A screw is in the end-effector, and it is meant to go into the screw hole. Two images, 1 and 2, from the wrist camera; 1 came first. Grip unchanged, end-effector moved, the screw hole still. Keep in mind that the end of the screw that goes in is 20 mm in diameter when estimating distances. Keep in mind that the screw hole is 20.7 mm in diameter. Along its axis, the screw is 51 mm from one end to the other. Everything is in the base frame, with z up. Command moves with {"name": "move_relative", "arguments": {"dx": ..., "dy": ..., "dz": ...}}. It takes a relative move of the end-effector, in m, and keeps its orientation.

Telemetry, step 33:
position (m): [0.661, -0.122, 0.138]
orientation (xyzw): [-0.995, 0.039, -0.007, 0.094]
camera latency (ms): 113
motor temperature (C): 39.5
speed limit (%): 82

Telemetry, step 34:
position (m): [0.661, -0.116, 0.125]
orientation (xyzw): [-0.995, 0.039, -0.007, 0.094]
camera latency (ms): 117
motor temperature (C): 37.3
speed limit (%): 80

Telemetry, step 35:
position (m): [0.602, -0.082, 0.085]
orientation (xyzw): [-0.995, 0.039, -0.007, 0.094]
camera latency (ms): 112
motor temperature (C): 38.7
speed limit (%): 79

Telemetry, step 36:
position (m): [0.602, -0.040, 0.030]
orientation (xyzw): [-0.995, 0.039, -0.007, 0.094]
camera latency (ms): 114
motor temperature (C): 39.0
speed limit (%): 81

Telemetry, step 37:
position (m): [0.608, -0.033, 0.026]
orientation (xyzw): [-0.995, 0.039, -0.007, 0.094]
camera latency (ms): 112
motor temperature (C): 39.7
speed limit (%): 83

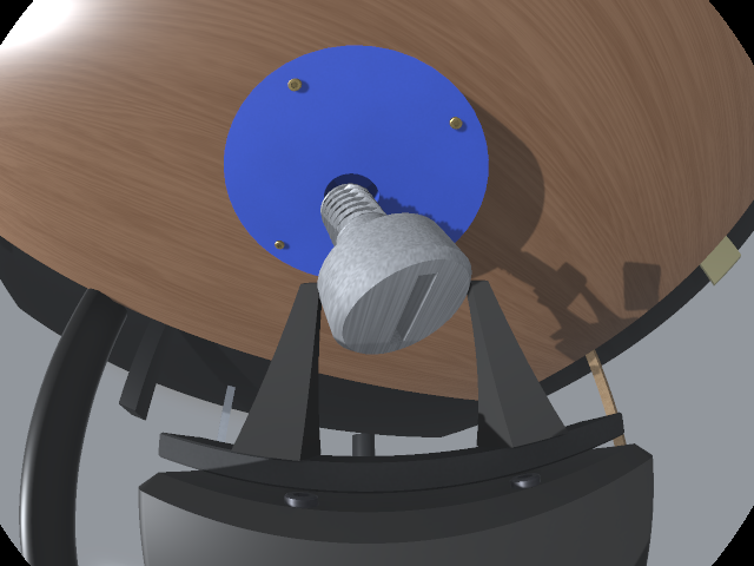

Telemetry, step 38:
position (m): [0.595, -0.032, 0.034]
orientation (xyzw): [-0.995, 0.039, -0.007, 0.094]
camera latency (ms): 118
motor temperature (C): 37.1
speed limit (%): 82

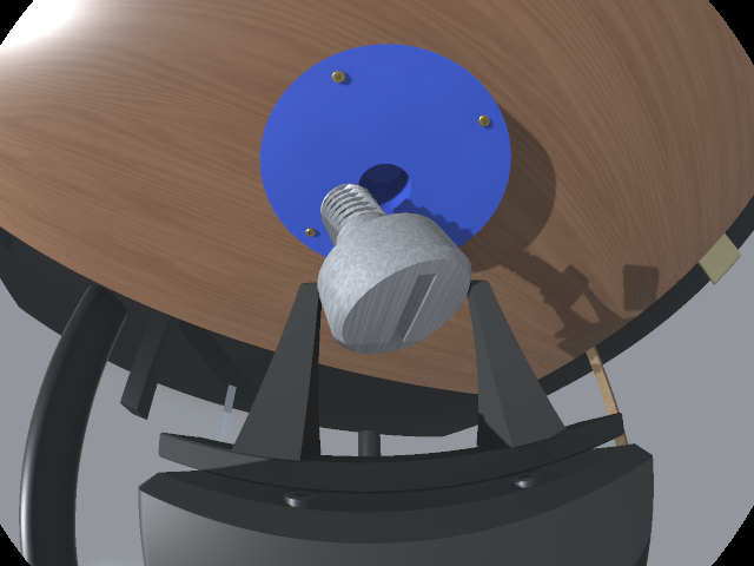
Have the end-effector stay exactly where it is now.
{"name": "move_relative", "arguments": {"dx": 0.000, "dy": 0.000, "dz": 0.000}}
